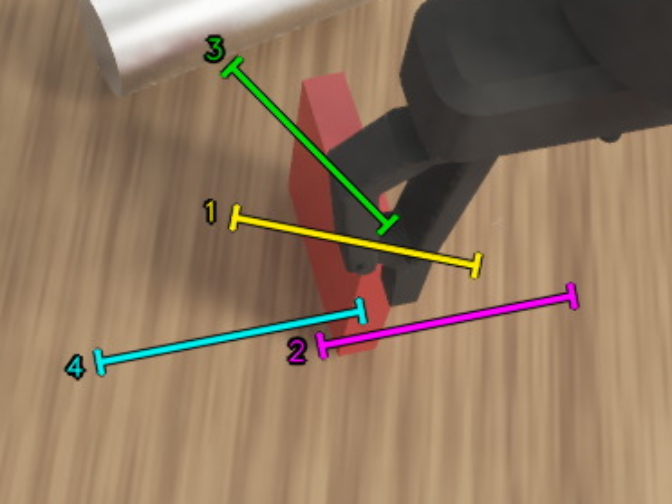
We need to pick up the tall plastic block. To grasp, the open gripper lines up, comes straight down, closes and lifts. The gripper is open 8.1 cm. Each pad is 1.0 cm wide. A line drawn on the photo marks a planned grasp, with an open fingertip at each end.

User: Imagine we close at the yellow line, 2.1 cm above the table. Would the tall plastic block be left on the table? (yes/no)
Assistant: no
